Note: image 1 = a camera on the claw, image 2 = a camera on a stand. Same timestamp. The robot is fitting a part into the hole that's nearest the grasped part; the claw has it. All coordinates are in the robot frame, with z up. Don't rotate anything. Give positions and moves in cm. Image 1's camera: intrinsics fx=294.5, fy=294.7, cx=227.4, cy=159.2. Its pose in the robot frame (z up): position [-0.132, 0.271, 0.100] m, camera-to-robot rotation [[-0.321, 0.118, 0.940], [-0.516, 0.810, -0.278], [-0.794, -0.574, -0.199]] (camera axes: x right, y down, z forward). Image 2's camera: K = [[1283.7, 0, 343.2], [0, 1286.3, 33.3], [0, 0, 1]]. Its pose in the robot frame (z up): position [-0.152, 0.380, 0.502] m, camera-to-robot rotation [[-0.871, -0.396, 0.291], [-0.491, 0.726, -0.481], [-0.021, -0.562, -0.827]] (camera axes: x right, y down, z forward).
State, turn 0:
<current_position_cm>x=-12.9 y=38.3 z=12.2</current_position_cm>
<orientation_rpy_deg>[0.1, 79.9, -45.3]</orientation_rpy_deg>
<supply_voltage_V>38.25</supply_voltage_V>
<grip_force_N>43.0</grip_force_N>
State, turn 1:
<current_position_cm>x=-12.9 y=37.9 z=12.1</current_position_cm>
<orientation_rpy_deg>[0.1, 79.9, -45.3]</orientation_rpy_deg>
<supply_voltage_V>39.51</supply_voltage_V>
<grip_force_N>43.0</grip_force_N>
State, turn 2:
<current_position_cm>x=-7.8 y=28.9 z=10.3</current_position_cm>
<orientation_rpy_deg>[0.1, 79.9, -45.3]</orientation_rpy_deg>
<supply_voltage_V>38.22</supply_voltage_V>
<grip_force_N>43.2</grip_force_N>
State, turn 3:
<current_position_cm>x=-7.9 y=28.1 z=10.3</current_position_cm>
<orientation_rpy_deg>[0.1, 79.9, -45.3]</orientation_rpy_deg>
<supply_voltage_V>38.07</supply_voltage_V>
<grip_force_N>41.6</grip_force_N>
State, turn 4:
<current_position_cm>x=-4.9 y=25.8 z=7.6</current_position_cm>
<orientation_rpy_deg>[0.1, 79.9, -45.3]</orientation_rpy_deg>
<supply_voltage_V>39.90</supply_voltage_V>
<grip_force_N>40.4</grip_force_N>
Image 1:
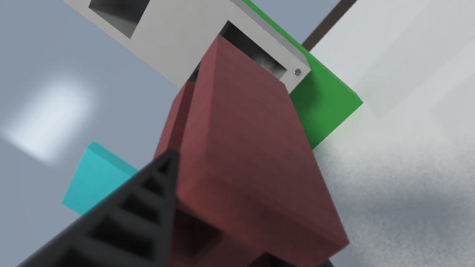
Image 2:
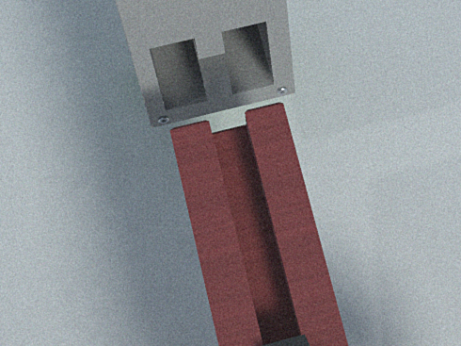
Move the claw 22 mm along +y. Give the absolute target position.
x=-4.9 y=28.0 z=7.6
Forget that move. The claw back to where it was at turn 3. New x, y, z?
x=-7.9 y=28.1 z=10.3
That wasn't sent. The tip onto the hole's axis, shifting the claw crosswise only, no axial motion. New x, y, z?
x=-4.9 y=25.8 z=7.6
